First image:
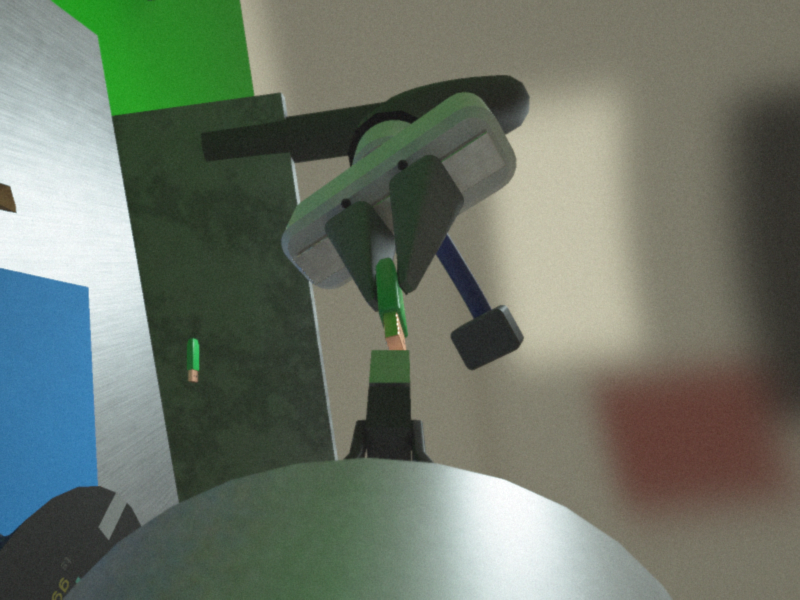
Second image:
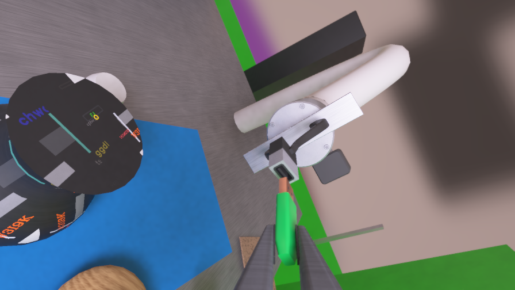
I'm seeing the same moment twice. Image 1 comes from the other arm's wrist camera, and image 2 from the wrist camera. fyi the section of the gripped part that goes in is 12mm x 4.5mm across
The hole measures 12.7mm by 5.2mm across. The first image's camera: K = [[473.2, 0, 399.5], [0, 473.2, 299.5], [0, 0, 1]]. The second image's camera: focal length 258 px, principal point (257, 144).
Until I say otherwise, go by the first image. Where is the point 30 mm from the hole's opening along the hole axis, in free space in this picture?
(392, 314)
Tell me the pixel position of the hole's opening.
(390, 374)
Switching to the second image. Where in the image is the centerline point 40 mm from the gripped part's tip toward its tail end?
(286, 248)
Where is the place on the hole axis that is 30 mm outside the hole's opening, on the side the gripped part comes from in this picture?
(285, 209)
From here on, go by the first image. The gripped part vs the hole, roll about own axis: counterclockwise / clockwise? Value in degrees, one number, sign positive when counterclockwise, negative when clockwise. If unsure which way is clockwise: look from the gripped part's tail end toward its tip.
-13
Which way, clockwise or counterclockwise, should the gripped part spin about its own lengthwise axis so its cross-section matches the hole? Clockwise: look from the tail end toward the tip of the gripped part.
Counterclockwise
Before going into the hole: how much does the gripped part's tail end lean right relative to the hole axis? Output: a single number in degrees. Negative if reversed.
-5
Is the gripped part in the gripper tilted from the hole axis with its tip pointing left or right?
Right
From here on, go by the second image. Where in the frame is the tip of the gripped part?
(286, 184)
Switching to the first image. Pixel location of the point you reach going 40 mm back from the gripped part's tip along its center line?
(388, 277)
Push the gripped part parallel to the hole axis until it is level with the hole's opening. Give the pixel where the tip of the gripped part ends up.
(396, 375)
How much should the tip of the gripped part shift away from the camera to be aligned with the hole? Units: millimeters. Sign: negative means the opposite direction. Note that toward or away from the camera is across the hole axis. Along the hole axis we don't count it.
-1
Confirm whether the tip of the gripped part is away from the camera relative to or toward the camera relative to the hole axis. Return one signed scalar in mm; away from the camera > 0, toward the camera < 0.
1
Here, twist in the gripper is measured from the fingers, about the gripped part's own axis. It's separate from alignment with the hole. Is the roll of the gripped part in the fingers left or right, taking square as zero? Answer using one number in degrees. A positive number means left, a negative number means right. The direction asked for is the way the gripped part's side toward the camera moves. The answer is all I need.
-21
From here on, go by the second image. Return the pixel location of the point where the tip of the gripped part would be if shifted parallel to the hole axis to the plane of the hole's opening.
(285, 171)
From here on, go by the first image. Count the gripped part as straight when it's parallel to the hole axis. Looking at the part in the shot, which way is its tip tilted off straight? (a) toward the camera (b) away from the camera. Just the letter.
b
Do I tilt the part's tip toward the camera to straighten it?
Yes.
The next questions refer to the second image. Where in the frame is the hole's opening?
(283, 173)
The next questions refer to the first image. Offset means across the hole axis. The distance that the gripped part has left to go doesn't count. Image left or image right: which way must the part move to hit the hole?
Image left
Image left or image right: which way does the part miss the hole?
Image right
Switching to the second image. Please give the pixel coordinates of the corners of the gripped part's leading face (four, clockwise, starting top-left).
(278, 178), (286, 176), (293, 190), (286, 191)
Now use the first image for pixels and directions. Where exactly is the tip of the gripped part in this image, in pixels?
(396, 350)
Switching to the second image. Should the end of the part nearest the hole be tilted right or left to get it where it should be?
left
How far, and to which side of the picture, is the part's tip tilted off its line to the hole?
2° to the right
